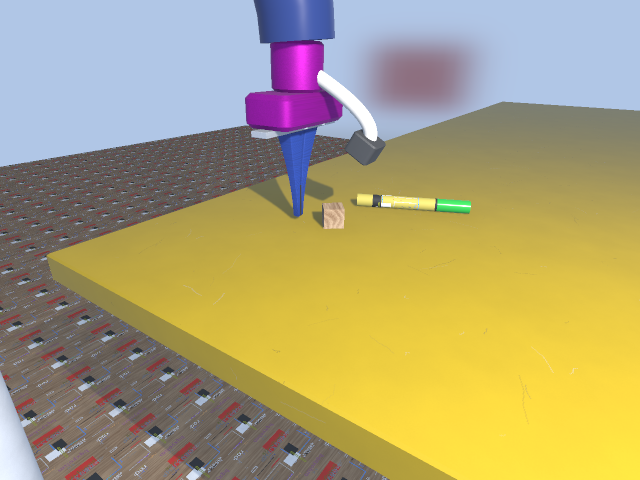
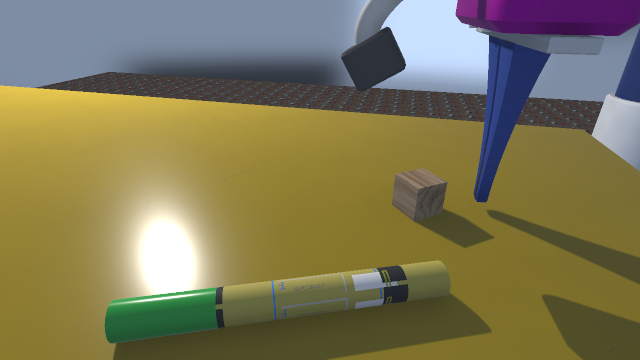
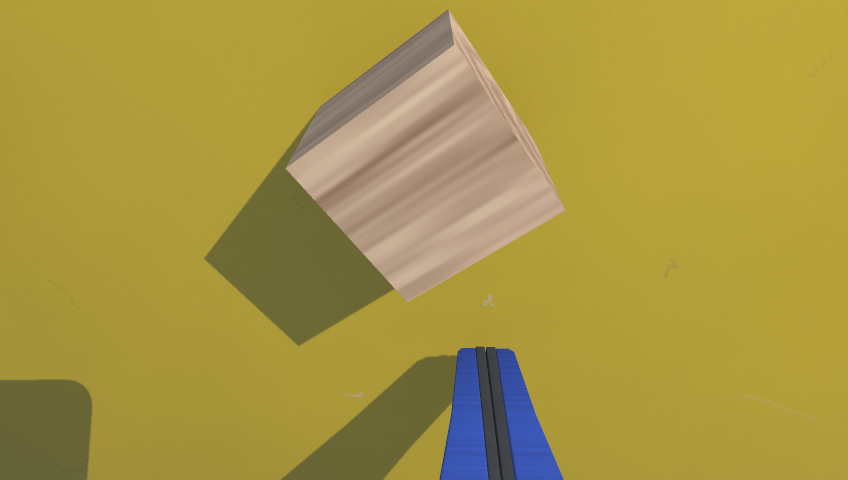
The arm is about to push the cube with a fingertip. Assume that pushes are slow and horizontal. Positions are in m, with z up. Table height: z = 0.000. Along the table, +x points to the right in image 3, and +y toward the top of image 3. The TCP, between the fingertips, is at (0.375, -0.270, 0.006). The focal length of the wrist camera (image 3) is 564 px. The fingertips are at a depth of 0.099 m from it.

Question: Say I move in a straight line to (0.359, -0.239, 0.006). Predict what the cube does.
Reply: It slides, and turns clockwise by about 25° (seen from above).

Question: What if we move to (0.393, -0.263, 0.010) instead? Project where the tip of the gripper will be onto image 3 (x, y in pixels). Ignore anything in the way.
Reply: (596, 344)

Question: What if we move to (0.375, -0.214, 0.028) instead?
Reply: (535, 57)
